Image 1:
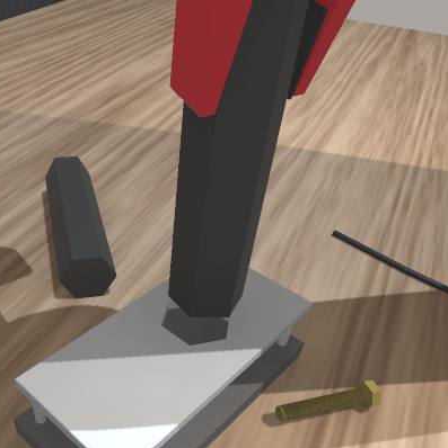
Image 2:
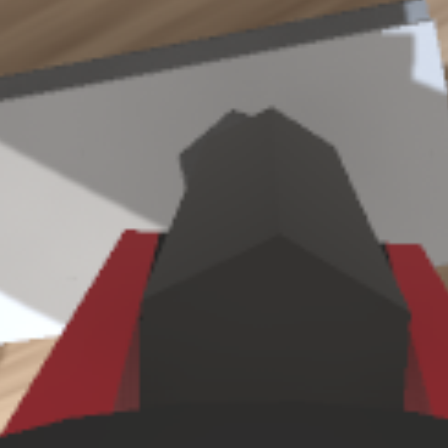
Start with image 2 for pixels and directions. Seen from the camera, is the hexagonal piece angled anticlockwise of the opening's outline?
No
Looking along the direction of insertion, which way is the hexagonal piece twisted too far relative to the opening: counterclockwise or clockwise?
clockwise
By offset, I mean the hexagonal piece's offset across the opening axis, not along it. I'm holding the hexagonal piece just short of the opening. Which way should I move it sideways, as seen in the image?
Left.
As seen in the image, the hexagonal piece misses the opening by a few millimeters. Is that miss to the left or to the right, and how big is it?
To the right, 5.2 mm
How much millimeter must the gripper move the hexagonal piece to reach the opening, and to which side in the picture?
5.2 mm to the left
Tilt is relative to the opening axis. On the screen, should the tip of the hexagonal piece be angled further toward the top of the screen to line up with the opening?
Yes
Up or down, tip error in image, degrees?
Down 2°
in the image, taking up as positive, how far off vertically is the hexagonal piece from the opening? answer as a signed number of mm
+2.1 mm
